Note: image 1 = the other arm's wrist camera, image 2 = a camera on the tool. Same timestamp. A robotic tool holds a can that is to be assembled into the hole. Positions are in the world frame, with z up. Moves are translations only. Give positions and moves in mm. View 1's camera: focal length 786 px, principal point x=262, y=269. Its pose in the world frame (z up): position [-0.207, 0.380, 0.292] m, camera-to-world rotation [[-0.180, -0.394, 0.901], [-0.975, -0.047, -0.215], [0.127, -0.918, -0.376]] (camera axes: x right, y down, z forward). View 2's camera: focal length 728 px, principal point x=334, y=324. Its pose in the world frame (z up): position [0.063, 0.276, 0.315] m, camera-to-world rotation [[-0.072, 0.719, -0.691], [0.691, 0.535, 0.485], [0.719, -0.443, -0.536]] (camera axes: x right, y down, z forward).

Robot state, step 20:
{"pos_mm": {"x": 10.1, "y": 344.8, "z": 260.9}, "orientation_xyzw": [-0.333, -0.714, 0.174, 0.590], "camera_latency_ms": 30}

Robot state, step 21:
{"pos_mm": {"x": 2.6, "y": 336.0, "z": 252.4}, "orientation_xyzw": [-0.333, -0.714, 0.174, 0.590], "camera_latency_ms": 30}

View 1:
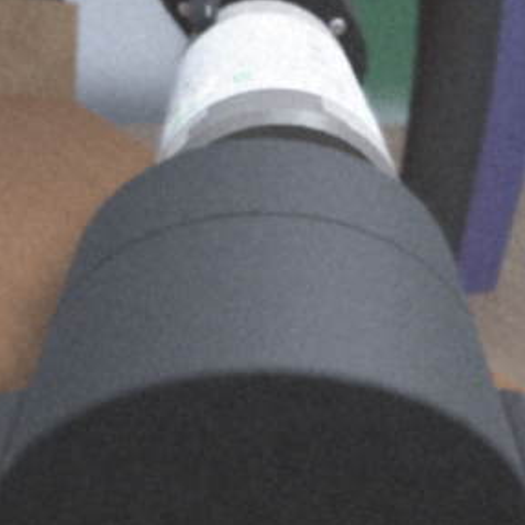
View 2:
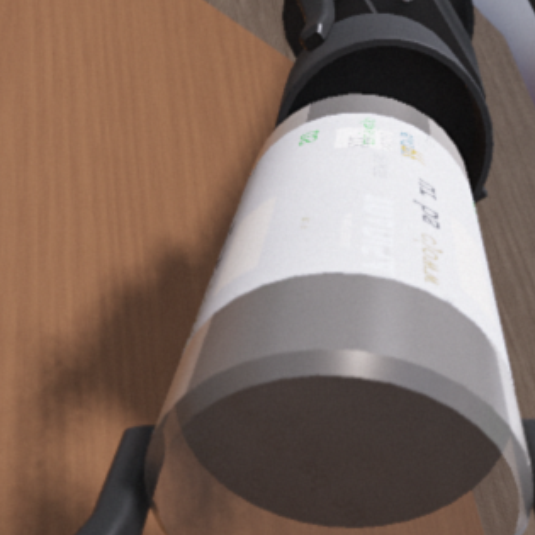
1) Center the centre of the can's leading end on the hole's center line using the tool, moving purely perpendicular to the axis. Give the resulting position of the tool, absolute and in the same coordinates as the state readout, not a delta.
{"x": 1.6, "y": 339.9, "z": 258.8}

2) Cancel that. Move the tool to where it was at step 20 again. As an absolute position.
{"x": 10.1, "y": 344.8, "z": 260.9}
